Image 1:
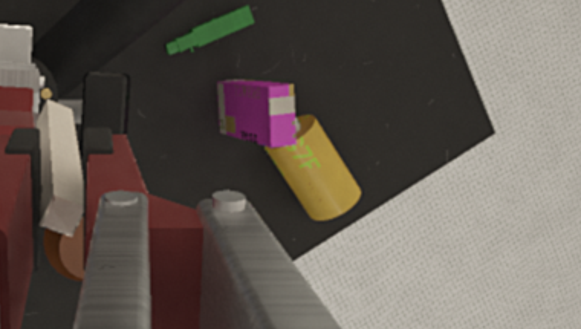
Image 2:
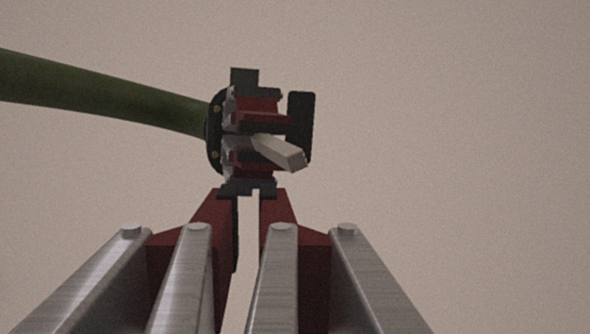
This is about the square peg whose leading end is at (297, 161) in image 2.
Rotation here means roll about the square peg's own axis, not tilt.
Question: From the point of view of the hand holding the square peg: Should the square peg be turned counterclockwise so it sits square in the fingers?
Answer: yes
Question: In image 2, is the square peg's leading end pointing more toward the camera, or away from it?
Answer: toward
